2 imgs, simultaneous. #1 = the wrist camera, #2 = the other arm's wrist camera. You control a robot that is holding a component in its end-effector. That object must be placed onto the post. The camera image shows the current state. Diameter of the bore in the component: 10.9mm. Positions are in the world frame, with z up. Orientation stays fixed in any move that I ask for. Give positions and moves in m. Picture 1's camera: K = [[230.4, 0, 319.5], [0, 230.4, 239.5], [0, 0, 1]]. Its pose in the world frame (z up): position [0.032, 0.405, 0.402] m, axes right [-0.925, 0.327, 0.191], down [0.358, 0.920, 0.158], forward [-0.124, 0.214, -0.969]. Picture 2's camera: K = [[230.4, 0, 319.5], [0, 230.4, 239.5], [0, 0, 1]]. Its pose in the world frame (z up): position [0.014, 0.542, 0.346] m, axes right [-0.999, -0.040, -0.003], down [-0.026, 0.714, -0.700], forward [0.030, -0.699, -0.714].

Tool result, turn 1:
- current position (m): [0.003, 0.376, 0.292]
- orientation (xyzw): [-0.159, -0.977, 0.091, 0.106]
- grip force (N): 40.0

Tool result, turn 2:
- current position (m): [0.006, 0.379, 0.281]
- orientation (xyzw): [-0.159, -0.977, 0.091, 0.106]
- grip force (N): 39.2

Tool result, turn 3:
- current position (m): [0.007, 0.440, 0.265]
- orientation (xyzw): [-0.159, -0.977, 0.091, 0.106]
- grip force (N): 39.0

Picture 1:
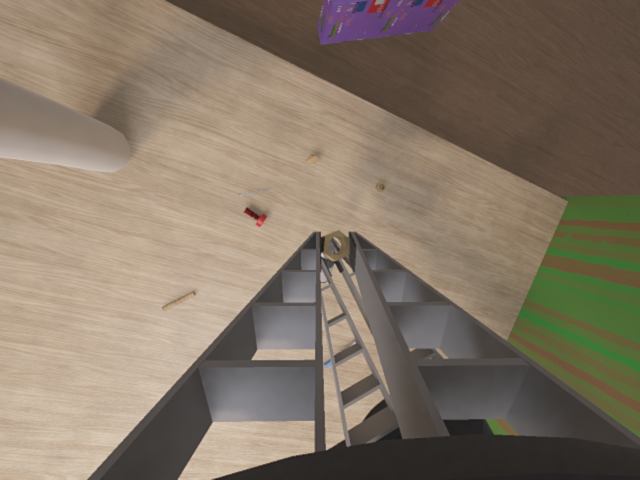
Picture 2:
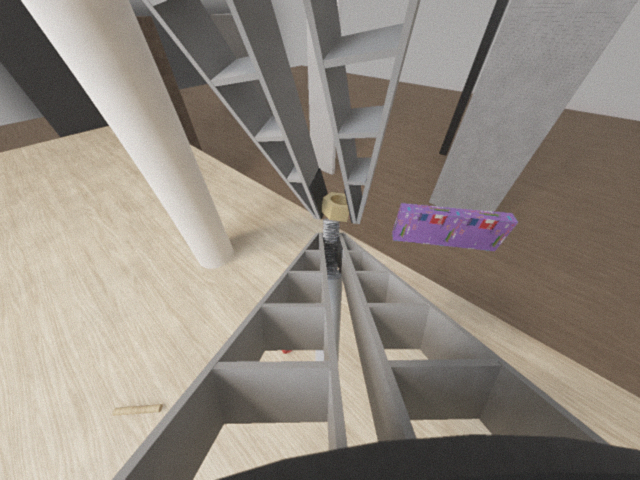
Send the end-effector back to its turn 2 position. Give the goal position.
[0.006, 0.379, 0.281]
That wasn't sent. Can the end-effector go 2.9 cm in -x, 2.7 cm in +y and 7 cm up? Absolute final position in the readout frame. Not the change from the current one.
[-0.022, 0.467, 0.335]
